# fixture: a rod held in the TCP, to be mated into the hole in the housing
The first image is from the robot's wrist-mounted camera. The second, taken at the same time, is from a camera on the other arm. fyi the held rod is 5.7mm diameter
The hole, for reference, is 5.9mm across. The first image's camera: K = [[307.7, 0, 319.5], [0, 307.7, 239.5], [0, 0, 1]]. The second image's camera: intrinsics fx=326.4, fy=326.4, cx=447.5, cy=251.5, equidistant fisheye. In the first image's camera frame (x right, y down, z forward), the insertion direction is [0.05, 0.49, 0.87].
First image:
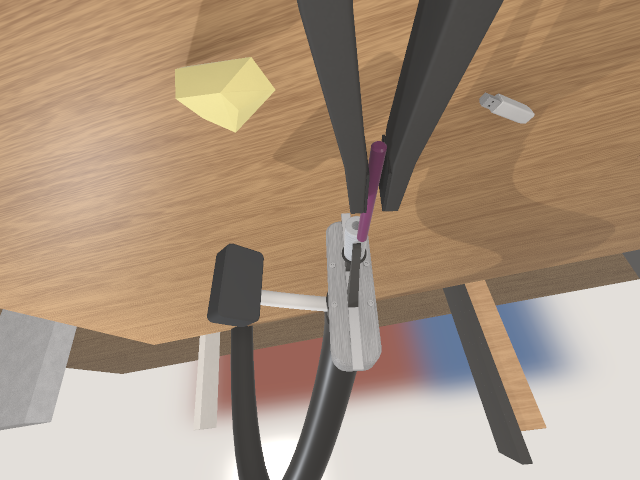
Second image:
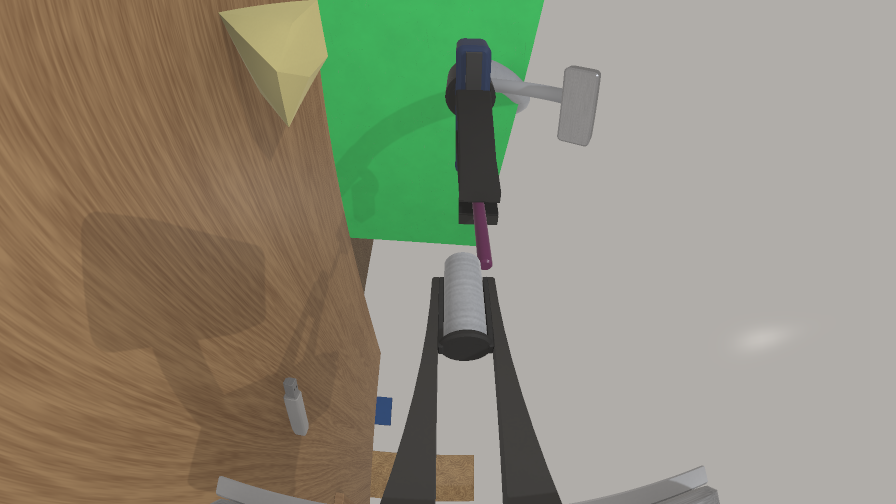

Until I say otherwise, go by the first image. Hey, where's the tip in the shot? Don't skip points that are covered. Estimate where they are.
(361, 238)
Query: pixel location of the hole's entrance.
(356, 225)
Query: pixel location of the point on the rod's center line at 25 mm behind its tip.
(366, 212)
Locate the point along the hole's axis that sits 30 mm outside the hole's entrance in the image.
(360, 192)
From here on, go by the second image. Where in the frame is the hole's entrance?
(462, 264)
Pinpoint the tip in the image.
(485, 266)
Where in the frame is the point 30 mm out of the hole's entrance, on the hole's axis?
(460, 215)
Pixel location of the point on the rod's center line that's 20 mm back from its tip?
(481, 233)
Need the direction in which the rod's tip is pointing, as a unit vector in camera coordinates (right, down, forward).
[-0.01, 0.67, -0.74]
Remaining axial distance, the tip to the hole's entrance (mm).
0.9 mm
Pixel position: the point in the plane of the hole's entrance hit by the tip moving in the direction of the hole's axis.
(485, 268)
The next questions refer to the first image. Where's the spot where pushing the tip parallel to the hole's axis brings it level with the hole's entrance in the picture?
(361, 238)
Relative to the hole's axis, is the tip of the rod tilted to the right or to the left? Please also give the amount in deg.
left, 2°
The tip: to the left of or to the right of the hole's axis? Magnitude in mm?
right, 3.5 mm
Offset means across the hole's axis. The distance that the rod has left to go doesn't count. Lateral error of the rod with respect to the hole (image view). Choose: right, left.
Right
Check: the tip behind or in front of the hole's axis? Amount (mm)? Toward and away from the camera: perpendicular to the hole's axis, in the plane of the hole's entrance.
in front, 8.3 mm
